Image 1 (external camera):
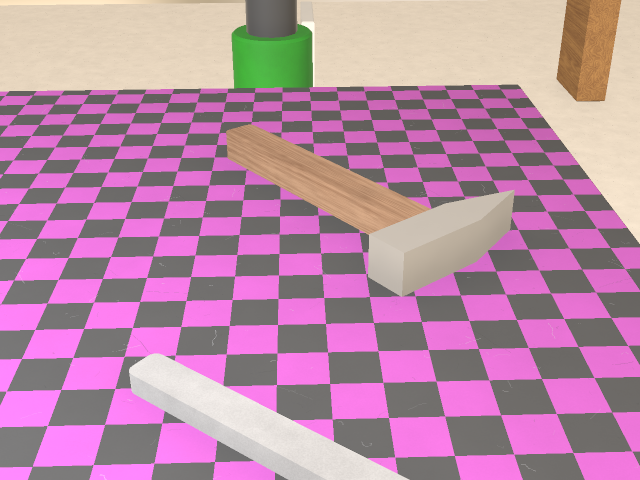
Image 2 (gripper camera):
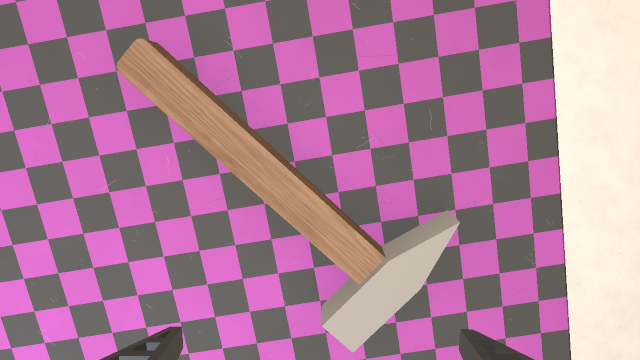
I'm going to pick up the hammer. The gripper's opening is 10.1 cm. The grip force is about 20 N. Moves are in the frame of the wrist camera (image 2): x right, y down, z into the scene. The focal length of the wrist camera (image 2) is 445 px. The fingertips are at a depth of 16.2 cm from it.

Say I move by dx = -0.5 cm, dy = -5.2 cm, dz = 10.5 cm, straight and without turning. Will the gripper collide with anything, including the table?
No.

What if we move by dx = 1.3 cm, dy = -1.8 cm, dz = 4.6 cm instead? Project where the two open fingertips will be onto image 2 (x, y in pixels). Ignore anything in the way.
(239, 264) and (456, 266)

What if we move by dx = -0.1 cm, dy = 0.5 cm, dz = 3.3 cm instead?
(203, 323) and (433, 325)

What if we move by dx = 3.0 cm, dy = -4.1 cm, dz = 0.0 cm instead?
(264, 225) and (541, 227)
